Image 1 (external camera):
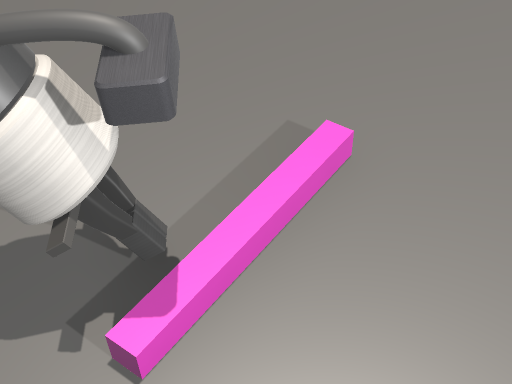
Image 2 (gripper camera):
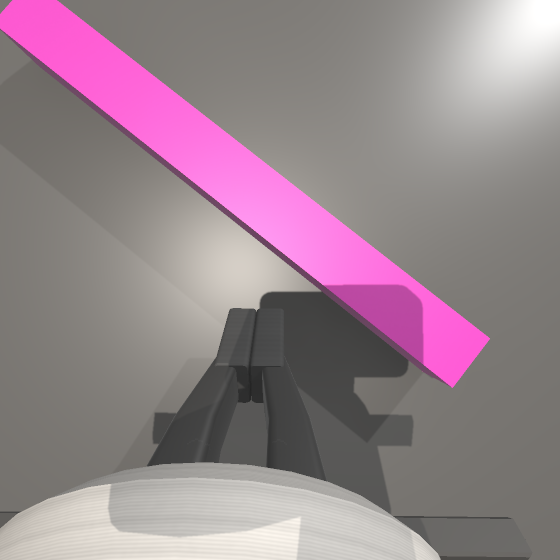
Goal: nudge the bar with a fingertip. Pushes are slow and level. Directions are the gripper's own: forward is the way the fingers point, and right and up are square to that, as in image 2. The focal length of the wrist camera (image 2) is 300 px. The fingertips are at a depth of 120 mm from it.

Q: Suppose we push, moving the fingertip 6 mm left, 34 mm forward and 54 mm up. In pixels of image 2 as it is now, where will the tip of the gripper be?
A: (243, 169)

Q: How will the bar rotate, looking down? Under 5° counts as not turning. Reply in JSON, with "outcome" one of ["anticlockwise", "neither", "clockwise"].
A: {"outcome": "anticlockwise"}
